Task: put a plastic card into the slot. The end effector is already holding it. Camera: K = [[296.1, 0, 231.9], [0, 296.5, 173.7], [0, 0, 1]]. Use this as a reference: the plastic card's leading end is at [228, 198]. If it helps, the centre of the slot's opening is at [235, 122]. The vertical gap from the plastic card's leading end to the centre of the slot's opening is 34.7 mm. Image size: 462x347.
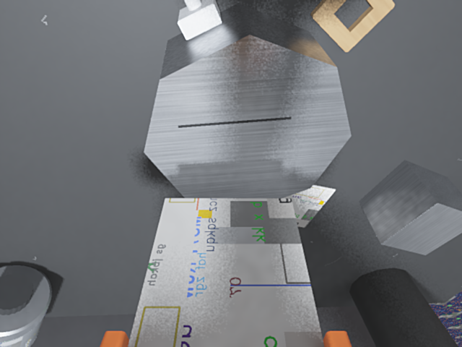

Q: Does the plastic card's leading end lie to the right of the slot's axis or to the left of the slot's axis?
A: Left
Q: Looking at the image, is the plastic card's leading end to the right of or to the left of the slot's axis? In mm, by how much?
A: 7 mm left
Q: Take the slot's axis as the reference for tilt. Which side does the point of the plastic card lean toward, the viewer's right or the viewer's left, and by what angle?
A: The viewer's right, 4°
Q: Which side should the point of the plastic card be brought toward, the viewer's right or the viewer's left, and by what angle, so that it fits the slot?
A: The viewer's left, 4°
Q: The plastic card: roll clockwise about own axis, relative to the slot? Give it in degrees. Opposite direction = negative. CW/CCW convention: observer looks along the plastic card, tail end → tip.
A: +2
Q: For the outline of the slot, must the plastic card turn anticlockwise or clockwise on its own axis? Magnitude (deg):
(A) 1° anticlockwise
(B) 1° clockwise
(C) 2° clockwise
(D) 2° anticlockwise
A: D
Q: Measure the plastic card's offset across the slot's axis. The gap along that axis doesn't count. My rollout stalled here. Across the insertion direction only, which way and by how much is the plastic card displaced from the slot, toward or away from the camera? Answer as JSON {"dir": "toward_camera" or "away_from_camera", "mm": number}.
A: {"dir": "away_from_camera", "mm": 15}
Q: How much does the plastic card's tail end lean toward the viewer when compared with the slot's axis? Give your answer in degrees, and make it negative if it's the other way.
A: +5
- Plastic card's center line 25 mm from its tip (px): [227, 246]
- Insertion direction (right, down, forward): [-0.08, -0.69, 0.72]
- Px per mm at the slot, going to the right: 2.1
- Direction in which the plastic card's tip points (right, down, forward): [0.00, -0.63, 0.78]
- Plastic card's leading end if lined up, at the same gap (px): [242, 172]
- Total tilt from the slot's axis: 7°
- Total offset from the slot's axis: 16 mm
